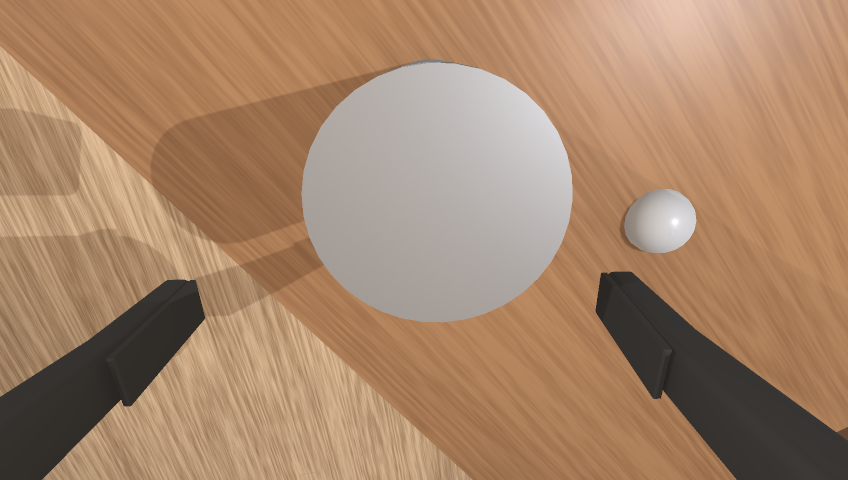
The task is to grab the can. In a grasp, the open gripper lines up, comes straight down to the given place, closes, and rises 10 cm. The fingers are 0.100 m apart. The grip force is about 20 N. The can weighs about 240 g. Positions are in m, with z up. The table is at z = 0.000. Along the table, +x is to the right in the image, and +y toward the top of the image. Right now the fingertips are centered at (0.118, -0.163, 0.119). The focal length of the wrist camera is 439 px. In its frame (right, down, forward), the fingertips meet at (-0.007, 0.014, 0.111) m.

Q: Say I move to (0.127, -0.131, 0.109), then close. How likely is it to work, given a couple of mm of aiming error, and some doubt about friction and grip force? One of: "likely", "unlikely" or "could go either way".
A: likely

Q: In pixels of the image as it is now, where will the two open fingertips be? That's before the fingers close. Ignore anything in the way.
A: (229, 165) and (638, 156)

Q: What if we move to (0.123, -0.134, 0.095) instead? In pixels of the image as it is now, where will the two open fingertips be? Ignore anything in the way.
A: (242, 165) and (600, 157)

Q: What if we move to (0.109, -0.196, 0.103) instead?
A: (215, 364) and (532, 359)
